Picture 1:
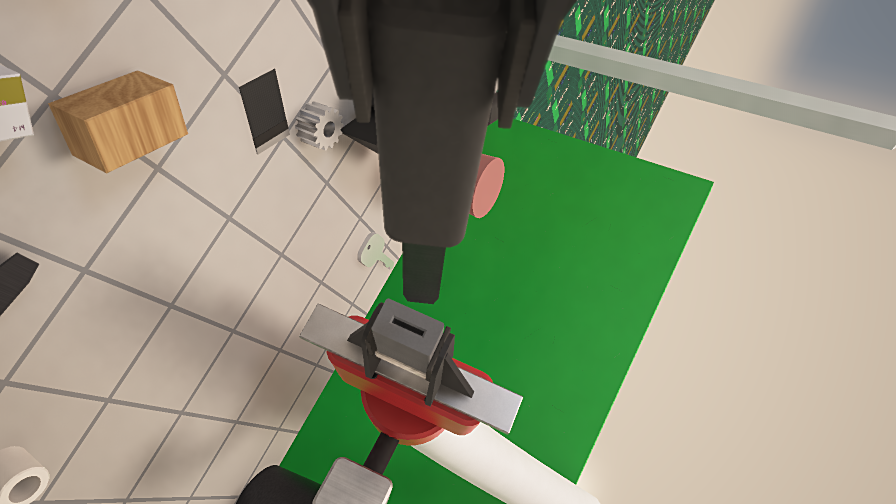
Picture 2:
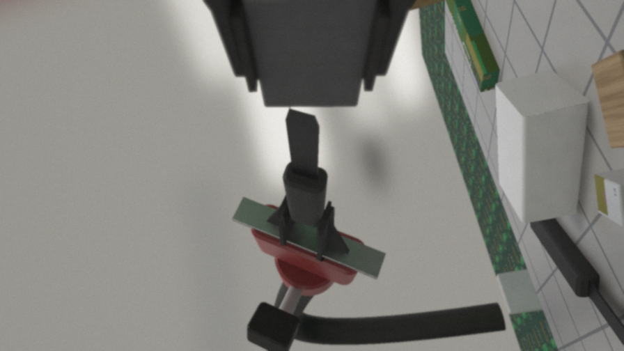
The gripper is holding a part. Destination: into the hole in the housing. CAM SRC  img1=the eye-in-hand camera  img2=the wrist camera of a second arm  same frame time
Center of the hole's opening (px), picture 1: (408, 326)
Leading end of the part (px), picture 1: (420, 302)
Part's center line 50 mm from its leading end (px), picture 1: (424, 246)
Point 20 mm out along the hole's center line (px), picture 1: (407, 312)
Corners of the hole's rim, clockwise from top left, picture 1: (394, 317), (424, 331), (422, 335), (391, 322)
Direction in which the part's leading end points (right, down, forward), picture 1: [-0.07, 0.42, 0.91]
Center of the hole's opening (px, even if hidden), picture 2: (310, 84)
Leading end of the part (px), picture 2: (301, 112)
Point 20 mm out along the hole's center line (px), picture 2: (310, 119)
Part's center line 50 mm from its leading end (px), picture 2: (304, 164)
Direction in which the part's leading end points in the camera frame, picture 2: [0.00, -0.35, -0.94]
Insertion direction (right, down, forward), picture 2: [0.00, -0.38, -0.92]
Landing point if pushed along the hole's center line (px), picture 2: (299, 70)
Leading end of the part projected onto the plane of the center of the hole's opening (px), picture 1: (420, 319)
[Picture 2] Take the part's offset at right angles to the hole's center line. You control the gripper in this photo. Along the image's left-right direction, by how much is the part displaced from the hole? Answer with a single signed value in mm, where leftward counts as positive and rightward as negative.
+3.2 mm
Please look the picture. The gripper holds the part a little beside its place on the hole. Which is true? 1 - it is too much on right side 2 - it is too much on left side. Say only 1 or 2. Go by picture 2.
2
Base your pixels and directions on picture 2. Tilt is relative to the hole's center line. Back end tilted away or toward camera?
away
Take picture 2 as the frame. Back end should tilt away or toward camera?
toward
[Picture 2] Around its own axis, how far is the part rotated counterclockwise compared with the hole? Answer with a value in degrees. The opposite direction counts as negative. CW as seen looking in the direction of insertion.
18.4
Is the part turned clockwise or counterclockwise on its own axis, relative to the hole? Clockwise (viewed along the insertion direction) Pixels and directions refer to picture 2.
Counterclockwise
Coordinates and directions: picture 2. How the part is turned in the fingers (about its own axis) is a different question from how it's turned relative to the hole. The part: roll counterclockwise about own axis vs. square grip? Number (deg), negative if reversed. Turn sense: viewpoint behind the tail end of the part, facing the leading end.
-4.4
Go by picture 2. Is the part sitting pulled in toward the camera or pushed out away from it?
Pushed out away from the camera, 5.2 mm.
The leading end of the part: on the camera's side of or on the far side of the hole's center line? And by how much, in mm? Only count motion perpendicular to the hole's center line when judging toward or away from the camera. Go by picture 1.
Far side, 3.1 mm
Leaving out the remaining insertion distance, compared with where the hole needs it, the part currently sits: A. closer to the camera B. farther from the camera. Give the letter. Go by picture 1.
B
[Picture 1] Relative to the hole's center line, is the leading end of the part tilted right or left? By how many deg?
Left, 0.9 degrees
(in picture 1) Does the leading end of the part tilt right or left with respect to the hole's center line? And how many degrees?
Left, 0.9 degrees
